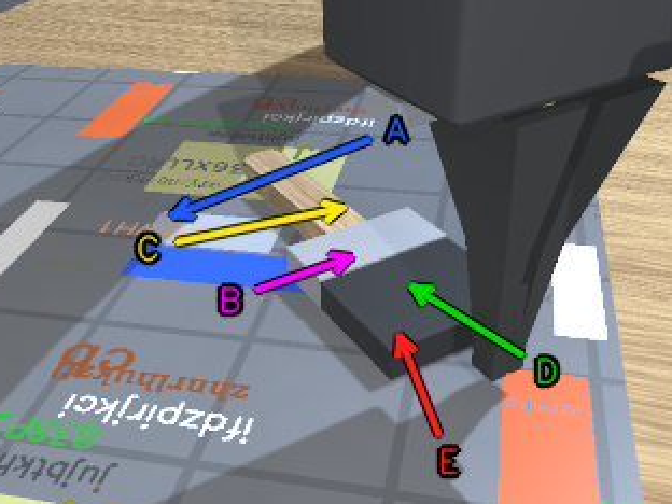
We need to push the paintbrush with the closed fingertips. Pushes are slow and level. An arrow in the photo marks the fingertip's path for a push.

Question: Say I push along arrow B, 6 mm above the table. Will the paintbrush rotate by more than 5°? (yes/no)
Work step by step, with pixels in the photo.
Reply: The push goes from (256, 289) to (350, 257).
In the photo, it goes mostly right.
The center of mass is at (362, 251).
The push's line passes through the center of mass.
Pushing right, through the center of mass, slides it with almost no turn.
Answer: no
